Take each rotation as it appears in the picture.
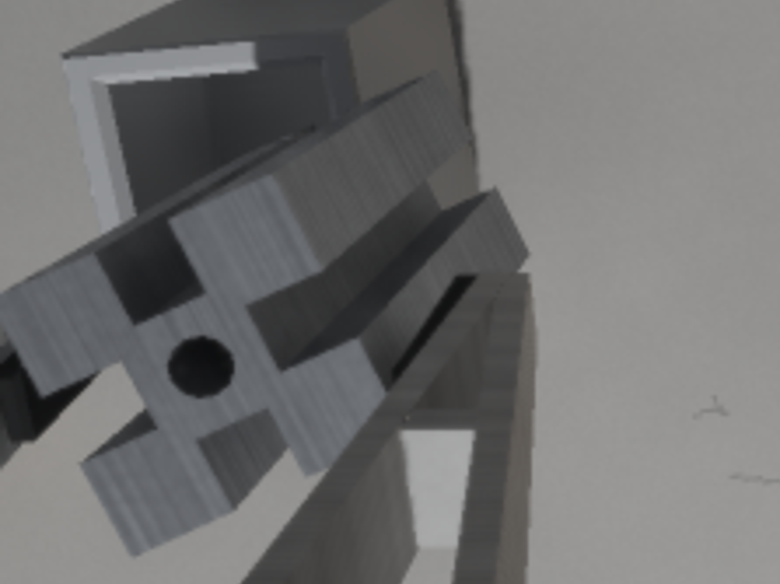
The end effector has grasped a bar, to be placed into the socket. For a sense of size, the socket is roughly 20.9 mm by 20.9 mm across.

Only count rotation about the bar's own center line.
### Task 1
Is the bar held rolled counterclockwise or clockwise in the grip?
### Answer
counterclockwise
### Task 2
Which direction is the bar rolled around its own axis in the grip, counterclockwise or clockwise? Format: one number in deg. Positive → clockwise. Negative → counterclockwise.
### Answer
-23.7
